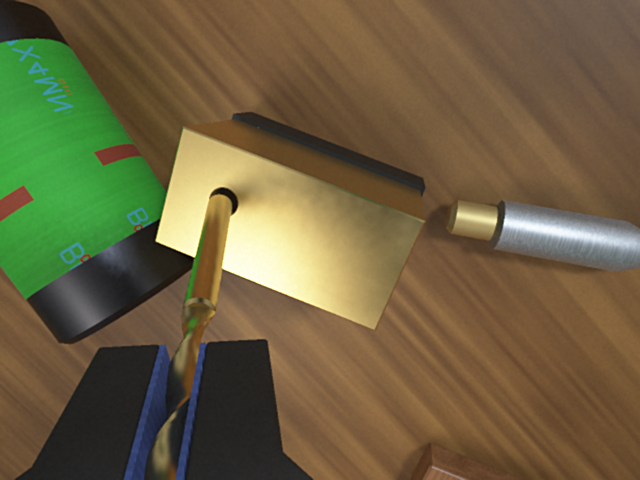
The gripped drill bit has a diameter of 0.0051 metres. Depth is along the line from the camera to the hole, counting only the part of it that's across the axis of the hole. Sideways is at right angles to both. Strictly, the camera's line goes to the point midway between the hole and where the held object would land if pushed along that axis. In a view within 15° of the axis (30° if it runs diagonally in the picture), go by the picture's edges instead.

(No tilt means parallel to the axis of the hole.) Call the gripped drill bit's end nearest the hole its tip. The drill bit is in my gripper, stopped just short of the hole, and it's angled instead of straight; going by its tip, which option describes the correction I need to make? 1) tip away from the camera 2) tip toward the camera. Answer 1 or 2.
2
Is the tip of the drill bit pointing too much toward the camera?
No
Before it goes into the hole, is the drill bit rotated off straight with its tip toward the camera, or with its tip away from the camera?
It's rotated with its tip away from the camera.
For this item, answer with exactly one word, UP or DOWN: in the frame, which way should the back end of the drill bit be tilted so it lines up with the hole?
UP
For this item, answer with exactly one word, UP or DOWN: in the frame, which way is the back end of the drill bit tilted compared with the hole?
DOWN
